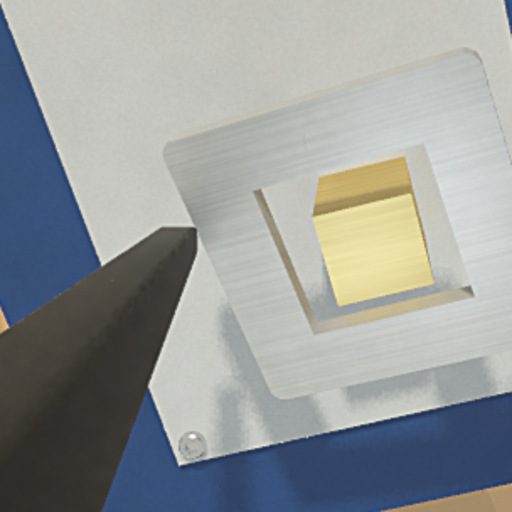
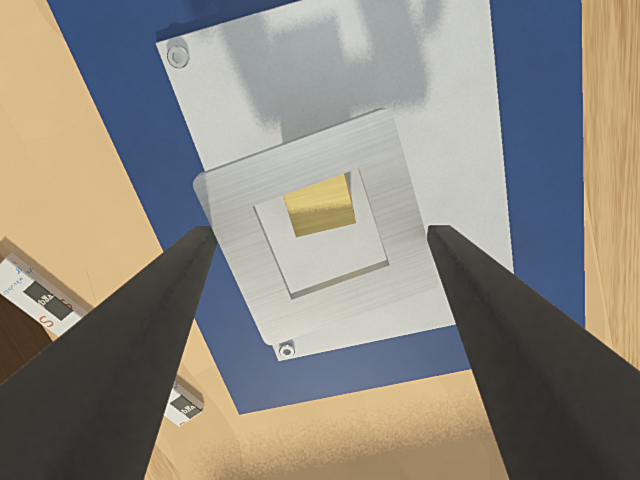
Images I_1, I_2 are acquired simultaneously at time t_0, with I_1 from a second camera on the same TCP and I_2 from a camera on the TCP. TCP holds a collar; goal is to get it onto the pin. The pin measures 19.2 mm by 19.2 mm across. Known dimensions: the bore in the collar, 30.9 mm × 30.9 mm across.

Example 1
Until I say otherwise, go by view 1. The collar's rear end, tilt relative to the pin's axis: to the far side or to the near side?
Far side
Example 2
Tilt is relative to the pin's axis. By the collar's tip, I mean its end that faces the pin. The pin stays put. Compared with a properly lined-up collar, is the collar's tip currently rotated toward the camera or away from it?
The tip is rotated 6° toward the camera.
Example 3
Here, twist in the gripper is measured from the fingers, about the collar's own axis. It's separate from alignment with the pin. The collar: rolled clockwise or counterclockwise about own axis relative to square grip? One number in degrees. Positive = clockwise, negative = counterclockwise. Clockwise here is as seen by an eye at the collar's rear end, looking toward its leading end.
-19
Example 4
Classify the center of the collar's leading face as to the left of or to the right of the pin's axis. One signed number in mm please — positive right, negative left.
-1.1
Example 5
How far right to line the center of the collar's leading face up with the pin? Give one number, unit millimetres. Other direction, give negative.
1.1
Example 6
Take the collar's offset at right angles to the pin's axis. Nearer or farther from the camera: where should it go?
farther
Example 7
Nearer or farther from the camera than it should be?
nearer
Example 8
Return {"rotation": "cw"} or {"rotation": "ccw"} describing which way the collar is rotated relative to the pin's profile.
{"rotation": "ccw"}
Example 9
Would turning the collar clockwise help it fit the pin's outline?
Yes.
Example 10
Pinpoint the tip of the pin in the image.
(373, 251)
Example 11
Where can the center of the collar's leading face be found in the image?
(367, 233)
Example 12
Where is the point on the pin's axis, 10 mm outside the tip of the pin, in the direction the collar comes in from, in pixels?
(374, 273)
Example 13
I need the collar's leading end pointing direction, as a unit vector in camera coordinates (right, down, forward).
[0.09, -0.38, 0.92]
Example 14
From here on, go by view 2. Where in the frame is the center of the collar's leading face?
(322, 231)
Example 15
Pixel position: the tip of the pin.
(317, 202)
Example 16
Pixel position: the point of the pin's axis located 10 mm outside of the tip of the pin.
(317, 216)
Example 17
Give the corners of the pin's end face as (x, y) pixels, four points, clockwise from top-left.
(277, 180), (341, 164), (356, 223), (295, 237)
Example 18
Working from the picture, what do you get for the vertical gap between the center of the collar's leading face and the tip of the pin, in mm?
6.9 mm
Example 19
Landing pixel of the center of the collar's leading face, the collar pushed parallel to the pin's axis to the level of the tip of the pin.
(322, 222)
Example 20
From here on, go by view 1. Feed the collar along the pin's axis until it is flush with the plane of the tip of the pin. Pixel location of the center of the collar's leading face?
(367, 219)
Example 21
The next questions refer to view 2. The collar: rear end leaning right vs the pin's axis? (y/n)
Yes
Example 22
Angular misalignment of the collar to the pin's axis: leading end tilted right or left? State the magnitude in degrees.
Left, 5°
